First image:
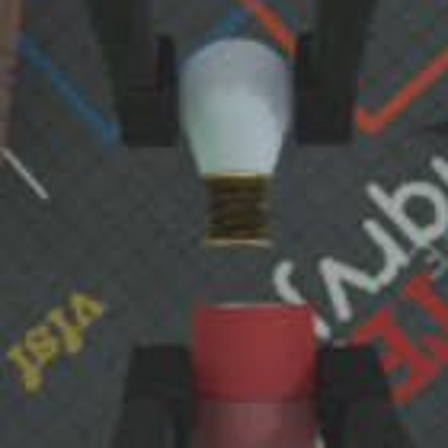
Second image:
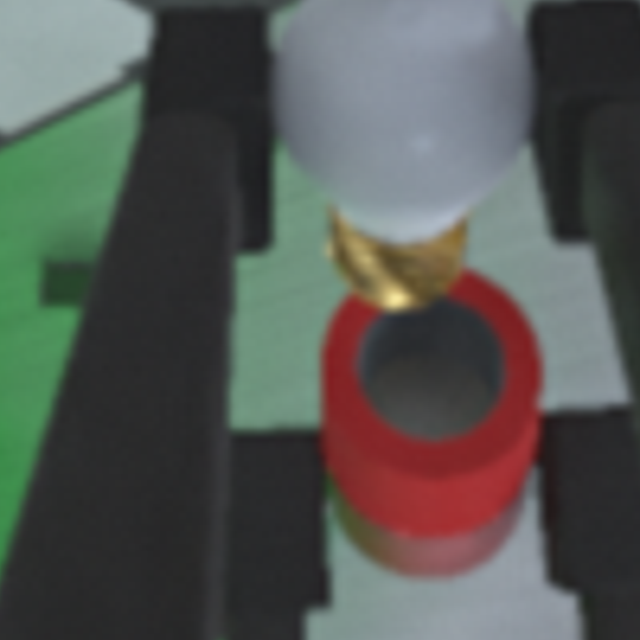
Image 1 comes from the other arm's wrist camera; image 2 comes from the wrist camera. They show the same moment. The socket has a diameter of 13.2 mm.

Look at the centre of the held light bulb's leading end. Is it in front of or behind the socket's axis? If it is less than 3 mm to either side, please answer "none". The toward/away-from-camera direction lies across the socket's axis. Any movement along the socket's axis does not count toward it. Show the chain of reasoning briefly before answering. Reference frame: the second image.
The second image: leading end at [397, 246], socket at [431, 364]
The first image: leading end at [236, 246], socket at [253, 305]
Let g be the gap along the axis, d the offset away from the second image's camera, and s the offset to the right in the second image
s ≈ -3.3 mm
In the second image it looks 9.3 mm out along the axis: 0.42 g + 0.91 d + 0.02 s = 9.3
In the first image it looks 9.7 mm out along the axis: 1.0 g + 0.04 d = 9.7
Solving: g = 9.5 mm, d = 5.9 mm
Answer: Behind
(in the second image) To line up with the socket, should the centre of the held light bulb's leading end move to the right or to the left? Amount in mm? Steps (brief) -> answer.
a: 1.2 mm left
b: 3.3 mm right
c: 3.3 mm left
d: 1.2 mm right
Leading end at [397, 246], socket at [431, 364]
Gap along the axis ≈ 9.4 mm
Pushed straight in, it lands at [396, 298]
Its miss has a component of 37.5 px to the left
Scale that way ≈ 11.3 px/mm
Offset = 37.5 / 11.3 = 3.3 mm
Answer: b
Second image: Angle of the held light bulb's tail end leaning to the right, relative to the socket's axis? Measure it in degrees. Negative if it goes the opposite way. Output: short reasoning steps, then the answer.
Leading end at [397, 246]
30 mm back along its center line: [403, 51]
If it were straight, that would be at [402, 50]
The difference has a component of 1.0 px to the right
At about 13.31 px/mm, that's 1.0 / 13.31 = 0.1 mm
Its tail end leans asin(0.1 / 30) = 0° that way
Answer: 0
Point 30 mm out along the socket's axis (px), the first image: [251, 118]
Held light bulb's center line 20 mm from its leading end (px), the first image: [236, 127]
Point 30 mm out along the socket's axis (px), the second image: [441, 188]
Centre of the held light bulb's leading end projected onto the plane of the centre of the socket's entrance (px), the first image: [237, 303]
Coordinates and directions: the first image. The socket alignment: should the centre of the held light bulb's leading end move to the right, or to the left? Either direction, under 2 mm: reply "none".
Right
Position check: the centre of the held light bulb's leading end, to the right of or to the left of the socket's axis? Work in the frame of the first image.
Left
